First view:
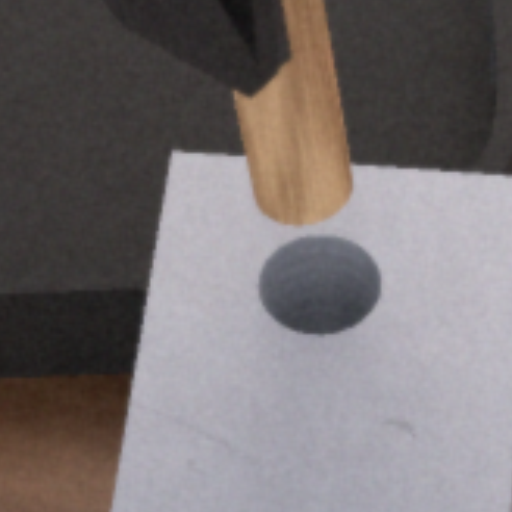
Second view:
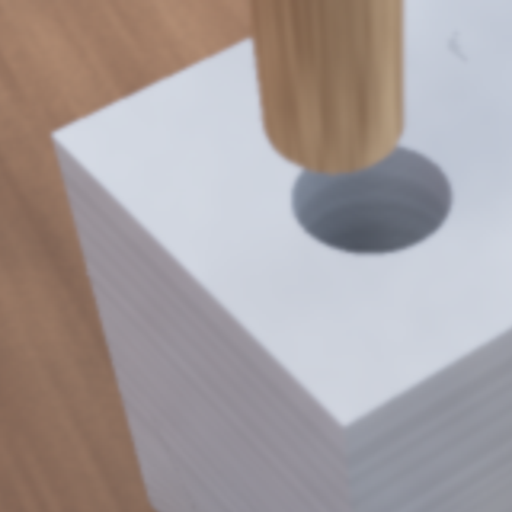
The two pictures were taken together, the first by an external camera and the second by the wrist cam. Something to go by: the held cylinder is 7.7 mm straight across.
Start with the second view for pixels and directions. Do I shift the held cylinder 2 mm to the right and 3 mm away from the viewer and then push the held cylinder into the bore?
Not yet. Swing the held cylinder's rear end 7° away from the viewer, pivoting on its tip. Then make that move, and slide it straight in.
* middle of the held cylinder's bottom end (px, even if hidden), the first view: (304, 194)
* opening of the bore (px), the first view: (319, 284)
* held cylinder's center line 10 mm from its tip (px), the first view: (288, 104)
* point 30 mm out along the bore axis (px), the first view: (310, 31)
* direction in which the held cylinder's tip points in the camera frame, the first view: [0.14, 0.57, 0.81]
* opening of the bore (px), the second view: (371, 197)
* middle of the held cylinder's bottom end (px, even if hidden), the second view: (334, 128)
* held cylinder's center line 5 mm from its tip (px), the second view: (329, 53)
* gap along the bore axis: 7 mm
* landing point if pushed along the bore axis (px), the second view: (342, 233)
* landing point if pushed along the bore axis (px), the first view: (306, 250)
